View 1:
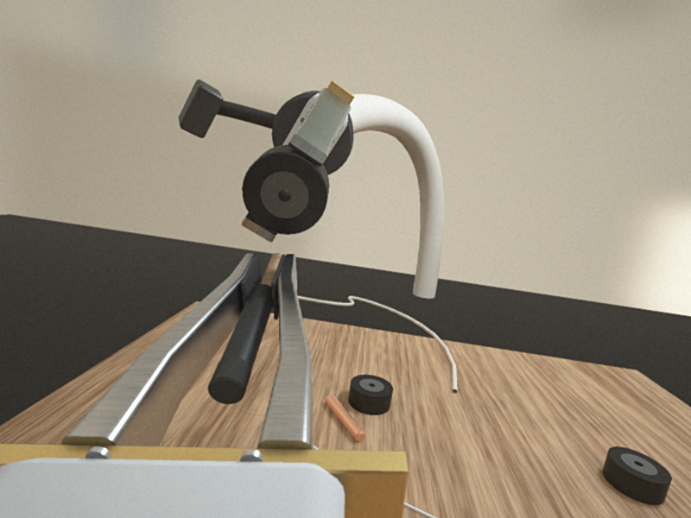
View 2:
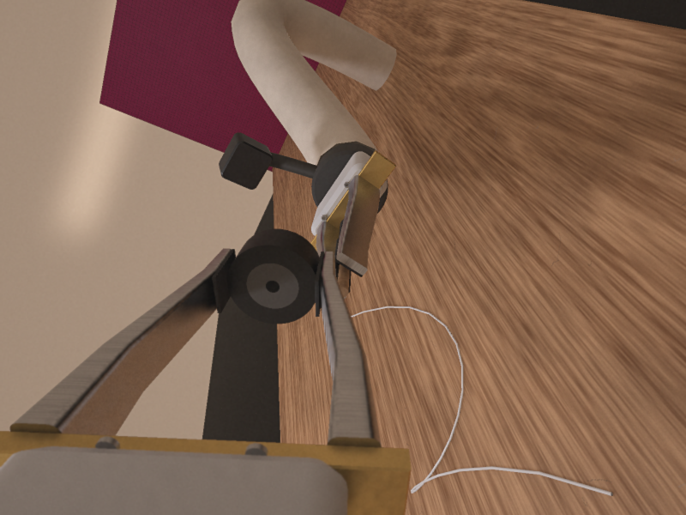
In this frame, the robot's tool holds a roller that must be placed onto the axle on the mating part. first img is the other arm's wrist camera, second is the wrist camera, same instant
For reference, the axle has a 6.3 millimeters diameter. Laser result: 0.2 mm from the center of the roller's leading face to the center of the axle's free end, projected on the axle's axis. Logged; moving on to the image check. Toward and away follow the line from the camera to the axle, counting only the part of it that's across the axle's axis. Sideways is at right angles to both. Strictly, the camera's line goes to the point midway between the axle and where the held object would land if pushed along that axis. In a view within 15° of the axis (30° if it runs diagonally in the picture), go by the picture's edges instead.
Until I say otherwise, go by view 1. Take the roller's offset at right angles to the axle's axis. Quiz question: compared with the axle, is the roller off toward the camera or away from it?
Toward it
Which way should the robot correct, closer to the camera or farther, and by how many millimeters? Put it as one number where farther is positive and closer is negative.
+33.6 mm
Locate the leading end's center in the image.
x=284, y=195
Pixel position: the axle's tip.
x=277, y=258
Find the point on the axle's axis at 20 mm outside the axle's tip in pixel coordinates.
x=283, y=243
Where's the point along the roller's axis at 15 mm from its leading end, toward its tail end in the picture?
x=288, y=187
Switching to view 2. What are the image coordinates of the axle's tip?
x=342, y=292
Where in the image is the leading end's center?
x=280, y=266
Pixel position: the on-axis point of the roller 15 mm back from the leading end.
x=274, y=281
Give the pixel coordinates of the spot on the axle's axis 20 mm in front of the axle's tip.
x=340, y=314
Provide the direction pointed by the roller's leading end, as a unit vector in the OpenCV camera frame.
[0.04, -0.44, 0.90]
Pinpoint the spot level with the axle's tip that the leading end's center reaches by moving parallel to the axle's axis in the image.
x=280, y=266
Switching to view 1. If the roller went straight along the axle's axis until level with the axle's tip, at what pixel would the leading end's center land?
x=284, y=195
